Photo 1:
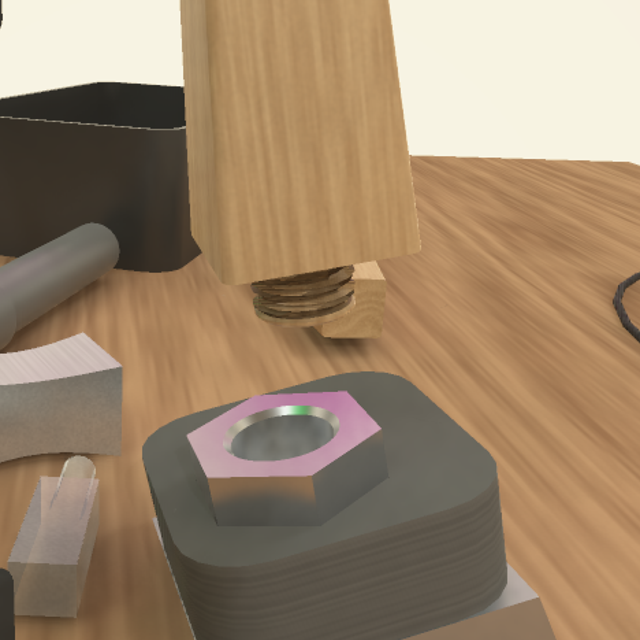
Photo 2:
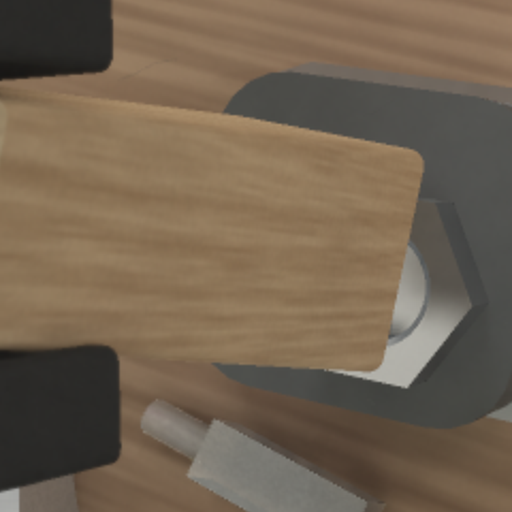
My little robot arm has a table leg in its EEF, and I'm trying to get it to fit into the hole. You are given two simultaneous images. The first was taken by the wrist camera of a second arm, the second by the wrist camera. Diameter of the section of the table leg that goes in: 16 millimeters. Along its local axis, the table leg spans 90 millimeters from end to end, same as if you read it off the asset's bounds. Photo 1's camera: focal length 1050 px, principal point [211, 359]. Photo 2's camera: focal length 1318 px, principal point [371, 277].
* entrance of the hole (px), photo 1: [280, 432]
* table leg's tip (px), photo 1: [304, 308]
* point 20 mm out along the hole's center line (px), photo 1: [259, 315]
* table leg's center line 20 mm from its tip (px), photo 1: [293, 180]
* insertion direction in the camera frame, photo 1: [0.19, 0.91, 0.37]
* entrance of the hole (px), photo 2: [371, 286]
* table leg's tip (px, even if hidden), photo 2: [330, 244]
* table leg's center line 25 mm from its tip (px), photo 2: [255, 237]
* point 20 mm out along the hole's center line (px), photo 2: [316, 294]
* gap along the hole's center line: 19.5 mm
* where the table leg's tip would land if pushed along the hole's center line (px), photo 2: [382, 241]
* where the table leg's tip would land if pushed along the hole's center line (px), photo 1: [324, 422]

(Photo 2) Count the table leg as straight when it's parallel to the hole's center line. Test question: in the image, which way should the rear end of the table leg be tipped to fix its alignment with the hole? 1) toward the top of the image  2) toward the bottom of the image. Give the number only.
2

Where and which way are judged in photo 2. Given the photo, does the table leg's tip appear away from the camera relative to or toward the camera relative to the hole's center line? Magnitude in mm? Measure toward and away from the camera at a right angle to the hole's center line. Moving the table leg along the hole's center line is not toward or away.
2.6 mm toward

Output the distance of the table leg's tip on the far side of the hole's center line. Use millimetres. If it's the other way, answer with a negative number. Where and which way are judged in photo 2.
-2.6

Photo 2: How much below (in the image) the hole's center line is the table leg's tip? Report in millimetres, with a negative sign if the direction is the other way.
-6.6

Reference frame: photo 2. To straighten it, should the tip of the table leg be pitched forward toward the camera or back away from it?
The tip should be pitched forward toward the camera.

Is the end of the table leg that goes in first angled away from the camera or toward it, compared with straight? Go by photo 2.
away

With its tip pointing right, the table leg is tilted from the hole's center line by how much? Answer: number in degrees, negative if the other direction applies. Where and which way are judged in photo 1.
-4

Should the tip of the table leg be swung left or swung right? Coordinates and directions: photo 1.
It should be swung right.

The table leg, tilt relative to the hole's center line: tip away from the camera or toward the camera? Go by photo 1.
away

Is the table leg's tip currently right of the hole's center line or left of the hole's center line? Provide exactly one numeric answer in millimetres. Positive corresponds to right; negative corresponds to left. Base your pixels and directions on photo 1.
7.1

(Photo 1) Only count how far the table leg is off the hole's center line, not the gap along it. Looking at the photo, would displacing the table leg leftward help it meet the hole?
Yes
